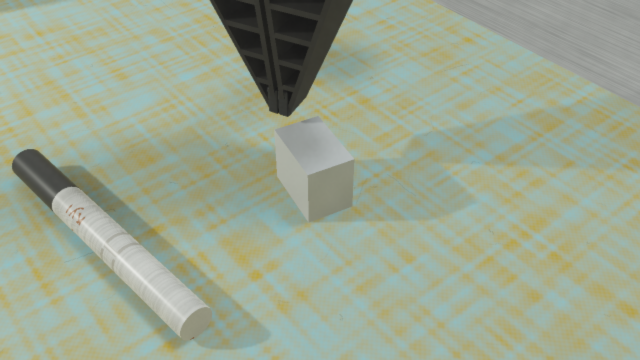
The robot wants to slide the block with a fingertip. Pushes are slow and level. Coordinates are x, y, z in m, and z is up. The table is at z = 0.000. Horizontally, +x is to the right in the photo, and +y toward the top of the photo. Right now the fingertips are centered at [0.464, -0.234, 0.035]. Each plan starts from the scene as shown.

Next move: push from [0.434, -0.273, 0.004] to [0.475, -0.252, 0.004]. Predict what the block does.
It slides, and turns clockwise by about 55° (seen from above).

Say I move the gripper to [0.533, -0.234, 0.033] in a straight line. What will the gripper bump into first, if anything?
Nothing
